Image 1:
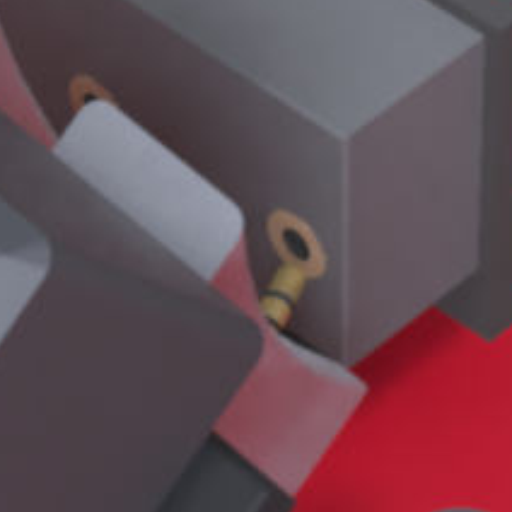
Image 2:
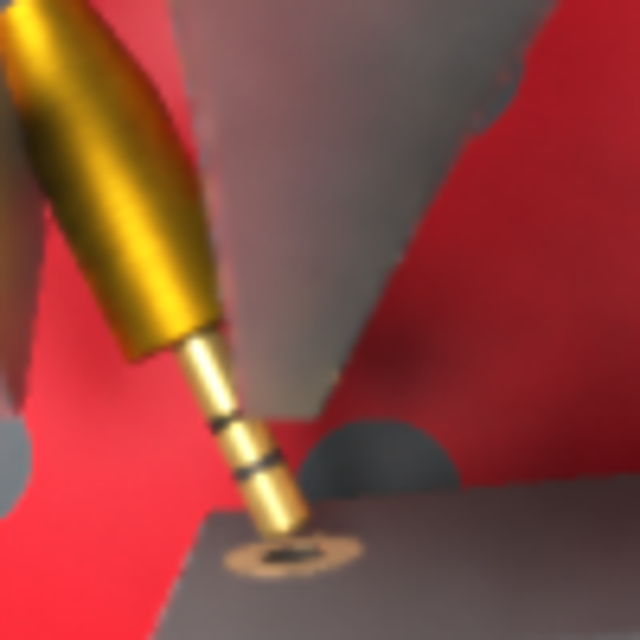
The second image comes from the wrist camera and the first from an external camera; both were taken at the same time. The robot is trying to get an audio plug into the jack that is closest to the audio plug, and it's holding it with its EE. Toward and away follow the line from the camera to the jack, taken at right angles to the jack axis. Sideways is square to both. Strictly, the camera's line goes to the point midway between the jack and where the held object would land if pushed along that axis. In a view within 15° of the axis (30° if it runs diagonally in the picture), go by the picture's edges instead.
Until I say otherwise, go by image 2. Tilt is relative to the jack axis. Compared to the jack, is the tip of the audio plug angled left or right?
Right.
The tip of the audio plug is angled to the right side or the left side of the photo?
It is angled to the right side.
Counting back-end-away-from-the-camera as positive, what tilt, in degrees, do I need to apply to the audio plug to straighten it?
-8 degrees
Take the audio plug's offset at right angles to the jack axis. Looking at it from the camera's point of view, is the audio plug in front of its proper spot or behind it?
behind
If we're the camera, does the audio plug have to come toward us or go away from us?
toward us
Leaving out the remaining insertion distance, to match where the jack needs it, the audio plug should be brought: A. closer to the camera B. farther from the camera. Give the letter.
A
